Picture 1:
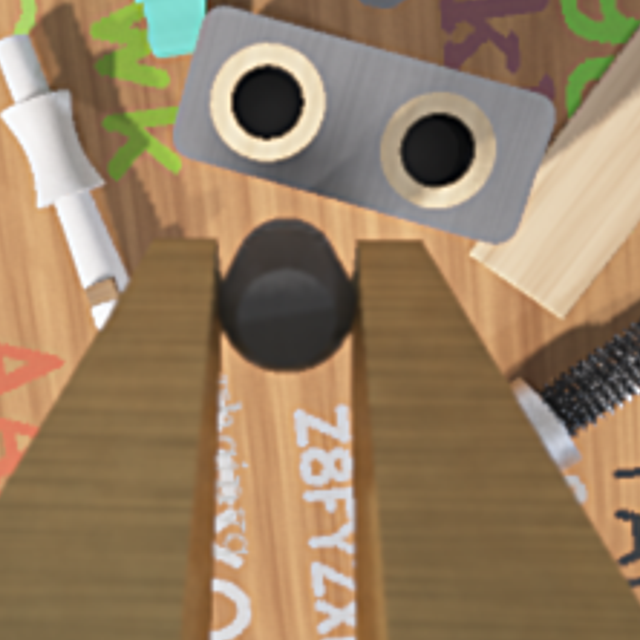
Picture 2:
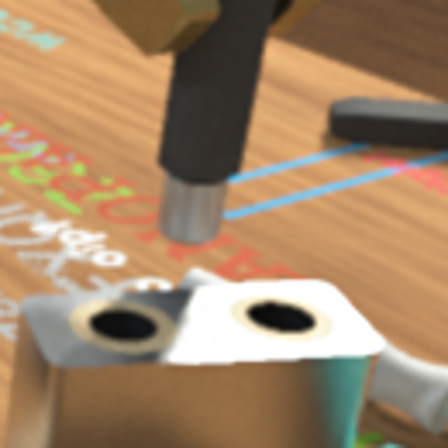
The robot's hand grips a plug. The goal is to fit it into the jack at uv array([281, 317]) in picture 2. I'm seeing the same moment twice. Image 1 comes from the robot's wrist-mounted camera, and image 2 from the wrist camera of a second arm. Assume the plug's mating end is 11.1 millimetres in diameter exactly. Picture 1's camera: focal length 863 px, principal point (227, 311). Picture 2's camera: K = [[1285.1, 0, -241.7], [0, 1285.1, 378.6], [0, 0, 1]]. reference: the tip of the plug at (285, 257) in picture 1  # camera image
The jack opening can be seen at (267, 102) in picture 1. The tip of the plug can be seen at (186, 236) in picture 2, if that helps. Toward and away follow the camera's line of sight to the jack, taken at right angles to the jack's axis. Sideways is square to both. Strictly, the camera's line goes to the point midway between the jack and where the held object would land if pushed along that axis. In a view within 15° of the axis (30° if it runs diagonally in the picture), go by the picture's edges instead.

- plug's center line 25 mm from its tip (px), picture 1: (286, 280)
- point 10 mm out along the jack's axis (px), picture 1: (265, 97)
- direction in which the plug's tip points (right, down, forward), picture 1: [0.07, -0.17, 0.98]
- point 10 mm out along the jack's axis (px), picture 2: (293, 265)
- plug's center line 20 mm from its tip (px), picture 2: (204, 132)
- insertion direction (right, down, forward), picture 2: [0.01, 0.84, 0.54]
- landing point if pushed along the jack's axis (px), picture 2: (181, 260)
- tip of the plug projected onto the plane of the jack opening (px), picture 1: (285, 254)
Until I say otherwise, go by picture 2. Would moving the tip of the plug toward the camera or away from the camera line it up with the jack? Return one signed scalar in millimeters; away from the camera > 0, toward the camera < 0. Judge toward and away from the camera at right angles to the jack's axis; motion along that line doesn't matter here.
-15.4
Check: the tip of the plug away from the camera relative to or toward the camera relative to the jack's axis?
away
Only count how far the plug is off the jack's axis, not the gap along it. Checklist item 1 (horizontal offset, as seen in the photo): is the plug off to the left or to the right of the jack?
Left
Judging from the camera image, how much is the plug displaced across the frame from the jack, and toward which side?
18.1 mm toward the left
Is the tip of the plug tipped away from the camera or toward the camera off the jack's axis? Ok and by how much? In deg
0°
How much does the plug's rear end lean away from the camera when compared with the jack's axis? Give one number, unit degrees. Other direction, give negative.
0
